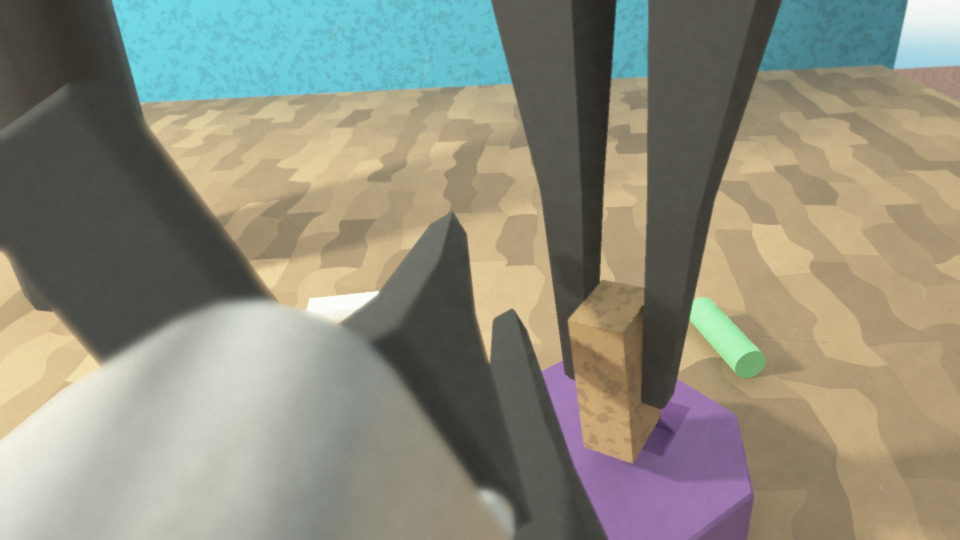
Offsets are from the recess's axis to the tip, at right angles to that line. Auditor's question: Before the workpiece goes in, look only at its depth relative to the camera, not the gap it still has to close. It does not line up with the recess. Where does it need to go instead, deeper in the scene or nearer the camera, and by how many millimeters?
Deeper in the scene, 15.0 mm
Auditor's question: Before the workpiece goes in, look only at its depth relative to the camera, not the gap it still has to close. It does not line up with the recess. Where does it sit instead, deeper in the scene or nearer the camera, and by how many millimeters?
Nearer the camera, 15.0 mm
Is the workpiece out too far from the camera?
No
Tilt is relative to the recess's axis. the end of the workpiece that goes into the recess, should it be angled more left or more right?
left
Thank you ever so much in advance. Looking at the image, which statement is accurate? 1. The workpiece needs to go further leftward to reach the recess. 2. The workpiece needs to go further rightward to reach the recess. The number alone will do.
2
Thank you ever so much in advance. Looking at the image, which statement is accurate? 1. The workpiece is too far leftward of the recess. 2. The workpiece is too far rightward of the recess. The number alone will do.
1
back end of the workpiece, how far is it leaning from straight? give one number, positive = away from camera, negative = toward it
-4°
